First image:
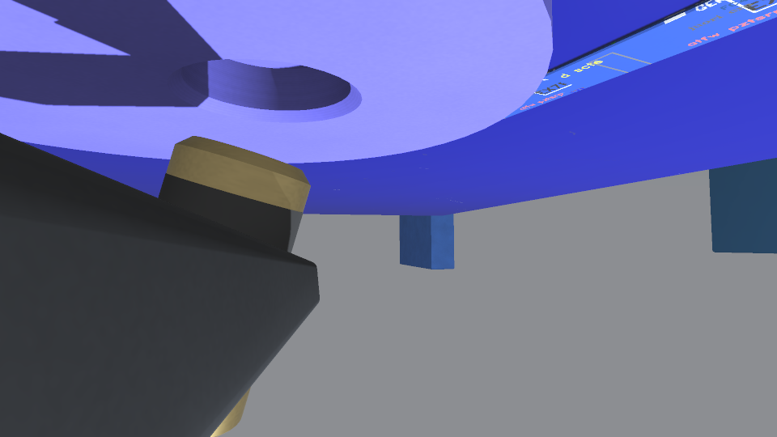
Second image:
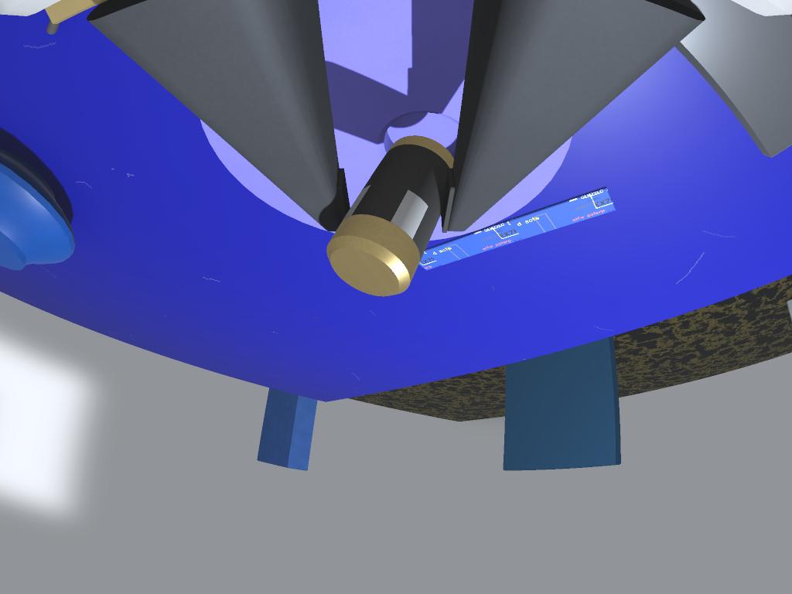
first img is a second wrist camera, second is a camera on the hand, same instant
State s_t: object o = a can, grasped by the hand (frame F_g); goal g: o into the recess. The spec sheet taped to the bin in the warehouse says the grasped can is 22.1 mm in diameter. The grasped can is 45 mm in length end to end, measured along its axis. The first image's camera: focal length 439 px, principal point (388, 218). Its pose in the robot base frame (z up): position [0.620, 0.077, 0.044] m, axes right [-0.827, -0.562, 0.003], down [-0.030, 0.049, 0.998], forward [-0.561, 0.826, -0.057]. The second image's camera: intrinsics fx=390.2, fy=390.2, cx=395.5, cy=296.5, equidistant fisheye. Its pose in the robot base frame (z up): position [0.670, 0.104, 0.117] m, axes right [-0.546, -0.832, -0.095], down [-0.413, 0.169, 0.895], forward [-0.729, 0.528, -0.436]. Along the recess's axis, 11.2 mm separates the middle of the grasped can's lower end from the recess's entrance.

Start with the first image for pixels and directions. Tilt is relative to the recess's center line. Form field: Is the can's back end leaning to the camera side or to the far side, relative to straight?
The back end leans 6.8° to the far side.
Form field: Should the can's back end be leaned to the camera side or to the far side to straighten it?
The back end should be leaned 6.8° to the camera side.
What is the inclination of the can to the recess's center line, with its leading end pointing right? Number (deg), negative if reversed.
+15.3
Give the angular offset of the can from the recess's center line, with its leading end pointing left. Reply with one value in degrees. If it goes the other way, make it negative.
-15.3
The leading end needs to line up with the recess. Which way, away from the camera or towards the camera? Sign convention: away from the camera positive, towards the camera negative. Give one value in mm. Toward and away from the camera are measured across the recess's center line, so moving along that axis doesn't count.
+4
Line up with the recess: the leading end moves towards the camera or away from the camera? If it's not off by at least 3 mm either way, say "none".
away
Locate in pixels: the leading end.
(249, 154)
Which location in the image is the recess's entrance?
(270, 97)
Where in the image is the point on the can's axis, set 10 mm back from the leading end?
(232, 212)
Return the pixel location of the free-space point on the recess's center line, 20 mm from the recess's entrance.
(268, 209)
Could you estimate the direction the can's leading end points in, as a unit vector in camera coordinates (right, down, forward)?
[0.28, -0.96, 0.02]
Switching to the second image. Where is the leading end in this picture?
(424, 161)
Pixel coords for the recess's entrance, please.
(425, 149)
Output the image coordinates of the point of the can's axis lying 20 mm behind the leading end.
(401, 204)
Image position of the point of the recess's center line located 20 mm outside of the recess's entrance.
(422, 193)
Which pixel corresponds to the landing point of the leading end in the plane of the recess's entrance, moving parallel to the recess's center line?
(426, 138)
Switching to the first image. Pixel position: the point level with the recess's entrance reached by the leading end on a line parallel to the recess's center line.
(250, 88)
